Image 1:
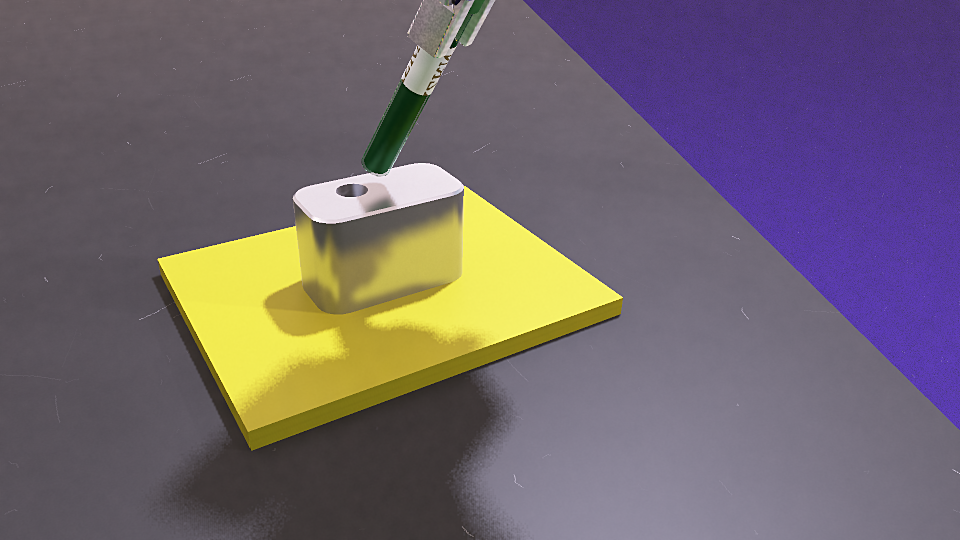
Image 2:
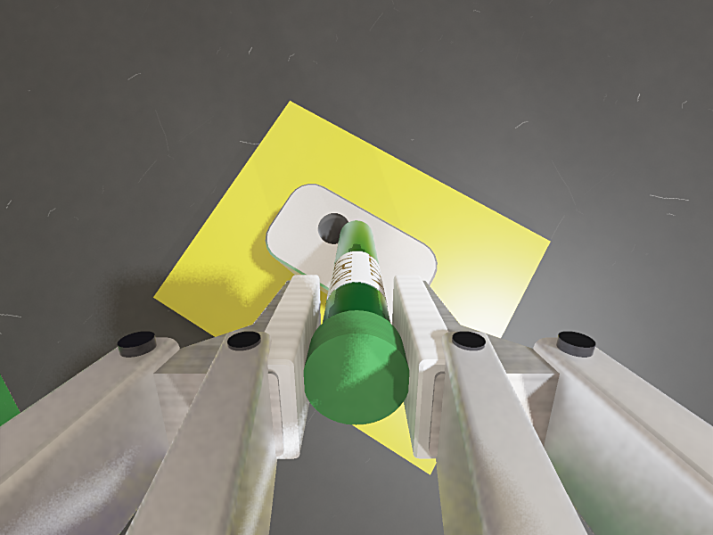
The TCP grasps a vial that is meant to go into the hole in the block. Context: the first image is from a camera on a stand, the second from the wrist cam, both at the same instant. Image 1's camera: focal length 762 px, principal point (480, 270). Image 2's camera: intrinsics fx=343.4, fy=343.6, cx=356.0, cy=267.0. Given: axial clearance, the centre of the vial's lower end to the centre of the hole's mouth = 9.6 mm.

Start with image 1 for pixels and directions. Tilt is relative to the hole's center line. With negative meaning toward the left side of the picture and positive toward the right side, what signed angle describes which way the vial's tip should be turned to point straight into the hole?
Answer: +23°
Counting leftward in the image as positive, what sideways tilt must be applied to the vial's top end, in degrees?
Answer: 23°
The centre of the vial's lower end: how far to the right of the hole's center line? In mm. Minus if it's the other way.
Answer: 11.7
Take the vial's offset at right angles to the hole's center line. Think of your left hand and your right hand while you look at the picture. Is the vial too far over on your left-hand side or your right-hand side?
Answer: It's too far over on the right-hand side.
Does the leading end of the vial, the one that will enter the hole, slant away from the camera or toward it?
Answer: away
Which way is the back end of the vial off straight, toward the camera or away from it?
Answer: Toward the camera, by 17°.
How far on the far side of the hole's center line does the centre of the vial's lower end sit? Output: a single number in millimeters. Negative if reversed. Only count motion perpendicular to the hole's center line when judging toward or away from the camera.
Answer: 5.0
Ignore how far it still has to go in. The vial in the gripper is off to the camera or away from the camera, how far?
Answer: Away from the camera, 5.0 mm.
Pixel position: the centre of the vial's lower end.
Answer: (374, 167)
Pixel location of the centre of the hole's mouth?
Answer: (351, 190)
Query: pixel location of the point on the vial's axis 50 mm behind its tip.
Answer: (416, 85)
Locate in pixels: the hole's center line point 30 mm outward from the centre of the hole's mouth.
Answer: (348, 131)
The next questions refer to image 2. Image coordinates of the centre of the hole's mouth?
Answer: (333, 228)
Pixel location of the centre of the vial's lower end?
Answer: (356, 236)
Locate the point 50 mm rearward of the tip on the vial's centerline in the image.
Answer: (356, 273)
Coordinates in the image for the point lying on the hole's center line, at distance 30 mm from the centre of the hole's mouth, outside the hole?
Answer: (327, 206)
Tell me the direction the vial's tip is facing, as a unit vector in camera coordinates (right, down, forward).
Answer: [0.00, -0.32, 0.95]
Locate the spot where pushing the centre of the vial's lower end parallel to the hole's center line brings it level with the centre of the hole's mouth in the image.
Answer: (356, 241)
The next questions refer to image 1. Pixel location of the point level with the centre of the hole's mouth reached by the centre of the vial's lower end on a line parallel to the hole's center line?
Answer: (375, 185)
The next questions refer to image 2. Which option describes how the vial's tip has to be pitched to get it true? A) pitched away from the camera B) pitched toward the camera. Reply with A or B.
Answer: B
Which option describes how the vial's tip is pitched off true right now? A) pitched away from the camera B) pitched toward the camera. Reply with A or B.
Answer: A
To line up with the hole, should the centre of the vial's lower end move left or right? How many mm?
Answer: Left, 9.6 mm
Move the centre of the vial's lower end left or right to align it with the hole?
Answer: Left
